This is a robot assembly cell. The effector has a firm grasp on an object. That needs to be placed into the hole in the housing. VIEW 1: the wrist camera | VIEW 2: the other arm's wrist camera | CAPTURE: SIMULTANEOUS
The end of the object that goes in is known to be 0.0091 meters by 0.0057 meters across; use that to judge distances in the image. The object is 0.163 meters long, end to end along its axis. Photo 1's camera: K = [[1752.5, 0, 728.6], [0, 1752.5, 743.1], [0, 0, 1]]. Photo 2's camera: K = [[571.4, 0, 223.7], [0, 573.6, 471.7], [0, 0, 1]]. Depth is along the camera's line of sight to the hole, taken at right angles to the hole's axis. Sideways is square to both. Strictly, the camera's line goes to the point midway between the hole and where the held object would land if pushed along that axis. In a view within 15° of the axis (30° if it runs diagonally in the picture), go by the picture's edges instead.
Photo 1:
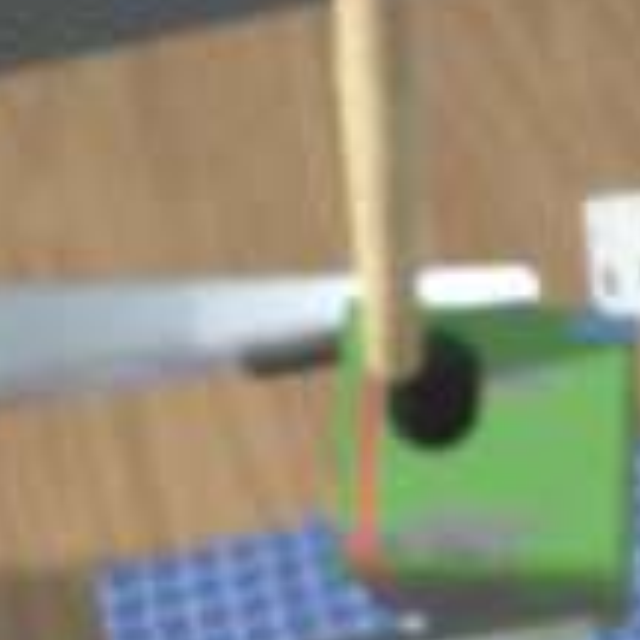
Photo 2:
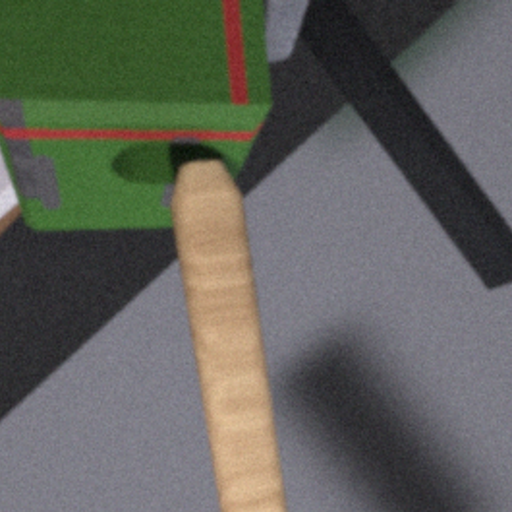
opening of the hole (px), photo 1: (434, 390)
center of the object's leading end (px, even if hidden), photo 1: (396, 353)
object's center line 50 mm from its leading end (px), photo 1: (386, 143)
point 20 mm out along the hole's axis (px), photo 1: (410, 340)
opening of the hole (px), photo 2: (168, 164)
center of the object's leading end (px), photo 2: (201, 166)
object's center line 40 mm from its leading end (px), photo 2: (250, 487)
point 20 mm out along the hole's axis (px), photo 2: (184, 325)
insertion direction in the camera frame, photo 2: [-0.10, -0.99, -0.07]
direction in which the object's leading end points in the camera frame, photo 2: [-0.16, -0.97, -0.19]
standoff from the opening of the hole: 2 mm
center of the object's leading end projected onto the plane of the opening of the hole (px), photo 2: (199, 148)
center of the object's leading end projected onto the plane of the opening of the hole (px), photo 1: (399, 359)
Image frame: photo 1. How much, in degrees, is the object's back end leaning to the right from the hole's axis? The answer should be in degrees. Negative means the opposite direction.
8
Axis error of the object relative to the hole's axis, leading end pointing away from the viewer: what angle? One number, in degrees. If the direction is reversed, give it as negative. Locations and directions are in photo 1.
-1
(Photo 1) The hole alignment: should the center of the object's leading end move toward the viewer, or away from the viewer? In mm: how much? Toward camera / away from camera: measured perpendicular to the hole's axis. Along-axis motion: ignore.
toward, 5 mm
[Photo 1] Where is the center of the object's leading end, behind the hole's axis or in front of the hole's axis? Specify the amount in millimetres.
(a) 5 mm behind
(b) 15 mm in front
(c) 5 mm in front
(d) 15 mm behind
a
